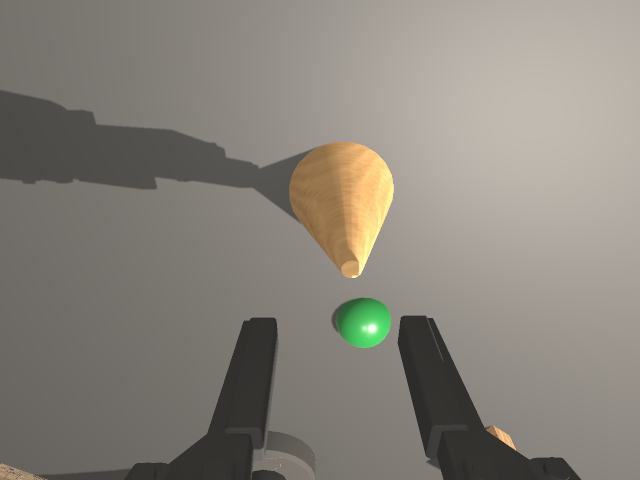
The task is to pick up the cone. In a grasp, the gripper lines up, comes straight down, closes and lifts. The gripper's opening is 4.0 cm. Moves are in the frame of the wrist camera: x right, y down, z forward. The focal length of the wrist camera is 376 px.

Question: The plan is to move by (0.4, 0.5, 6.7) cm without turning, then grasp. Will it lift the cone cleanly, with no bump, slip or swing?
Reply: No

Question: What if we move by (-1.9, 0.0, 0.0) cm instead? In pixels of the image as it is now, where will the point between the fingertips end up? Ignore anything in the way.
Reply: (282, 330)
